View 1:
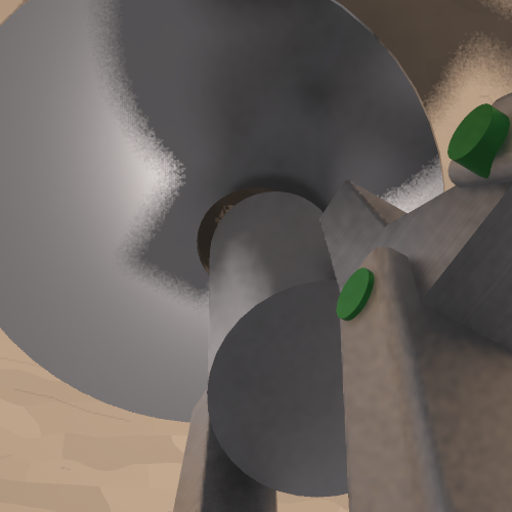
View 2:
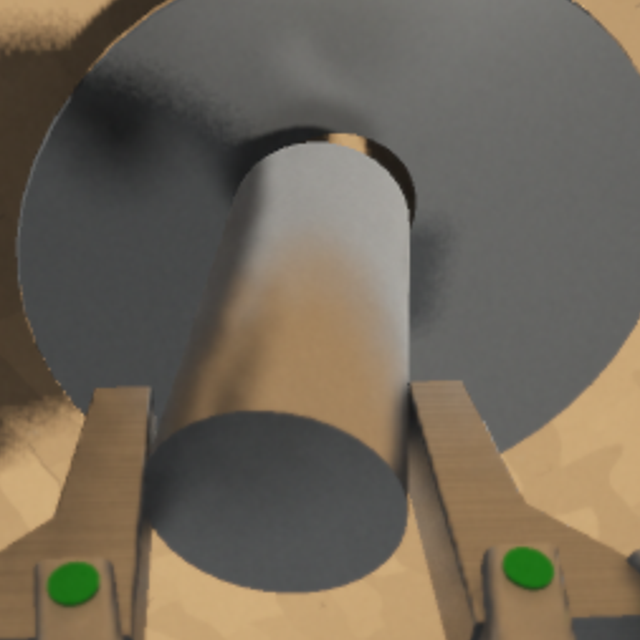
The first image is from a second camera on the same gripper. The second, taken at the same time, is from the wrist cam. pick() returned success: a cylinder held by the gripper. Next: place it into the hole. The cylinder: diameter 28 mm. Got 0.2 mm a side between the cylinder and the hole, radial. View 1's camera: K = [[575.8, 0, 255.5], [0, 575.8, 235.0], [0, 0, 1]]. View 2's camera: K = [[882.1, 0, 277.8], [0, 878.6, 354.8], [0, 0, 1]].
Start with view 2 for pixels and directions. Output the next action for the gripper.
Tilt the cylinder's back end 11° right and 4° farther from the camera, pivoting on its leading end. Move the cylinder 2 mm right and 3 mm farther from the camera. Then push it straight in.
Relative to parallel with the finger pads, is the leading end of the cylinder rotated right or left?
Right
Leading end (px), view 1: (274, 255)
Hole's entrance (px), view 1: (257, 245)
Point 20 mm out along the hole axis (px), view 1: (254, 287)
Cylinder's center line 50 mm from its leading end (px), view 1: (313, 356)
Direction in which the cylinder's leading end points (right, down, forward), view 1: [-0.07, -0.24, 0.97]
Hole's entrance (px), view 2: (332, 212)
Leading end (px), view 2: (319, 225)
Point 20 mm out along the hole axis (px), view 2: (350, 279)
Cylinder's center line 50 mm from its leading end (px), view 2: (283, 445)
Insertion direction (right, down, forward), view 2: [-0.09, -0.63, 0.77]
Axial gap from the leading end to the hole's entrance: 8 mm
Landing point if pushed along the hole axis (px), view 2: (312, 199)
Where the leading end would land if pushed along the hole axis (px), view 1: (274, 239)
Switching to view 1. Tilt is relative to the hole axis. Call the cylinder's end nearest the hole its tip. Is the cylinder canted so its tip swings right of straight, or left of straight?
Left
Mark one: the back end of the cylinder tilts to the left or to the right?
right
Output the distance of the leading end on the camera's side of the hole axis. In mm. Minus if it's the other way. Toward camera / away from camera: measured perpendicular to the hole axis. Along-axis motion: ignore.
2
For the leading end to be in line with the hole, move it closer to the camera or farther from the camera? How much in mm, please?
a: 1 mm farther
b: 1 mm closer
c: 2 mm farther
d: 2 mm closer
c
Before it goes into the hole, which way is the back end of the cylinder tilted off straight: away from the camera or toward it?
The back end is tilted 11° toward the camera.
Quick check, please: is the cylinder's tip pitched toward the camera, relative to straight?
No
